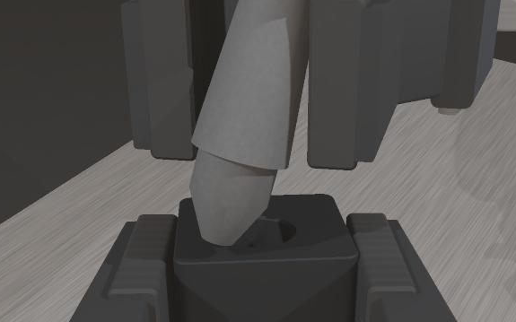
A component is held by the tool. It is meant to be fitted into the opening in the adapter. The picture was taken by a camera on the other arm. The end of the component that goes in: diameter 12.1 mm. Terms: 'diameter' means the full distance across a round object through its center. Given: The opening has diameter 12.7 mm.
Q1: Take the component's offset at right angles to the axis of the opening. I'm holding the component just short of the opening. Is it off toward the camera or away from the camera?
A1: It's off toward the camera.

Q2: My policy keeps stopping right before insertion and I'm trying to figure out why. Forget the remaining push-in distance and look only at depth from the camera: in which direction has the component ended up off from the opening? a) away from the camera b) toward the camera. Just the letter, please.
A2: b

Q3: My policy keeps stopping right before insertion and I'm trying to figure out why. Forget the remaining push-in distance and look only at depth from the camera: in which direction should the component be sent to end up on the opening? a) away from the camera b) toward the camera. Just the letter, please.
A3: a

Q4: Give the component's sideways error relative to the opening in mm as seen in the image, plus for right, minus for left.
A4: -6.3 mm

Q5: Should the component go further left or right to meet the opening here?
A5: right

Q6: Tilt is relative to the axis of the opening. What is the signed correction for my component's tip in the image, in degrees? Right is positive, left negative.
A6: 16°

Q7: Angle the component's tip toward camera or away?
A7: away

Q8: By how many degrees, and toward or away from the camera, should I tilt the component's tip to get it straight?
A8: 6 degrees, away from the camera.
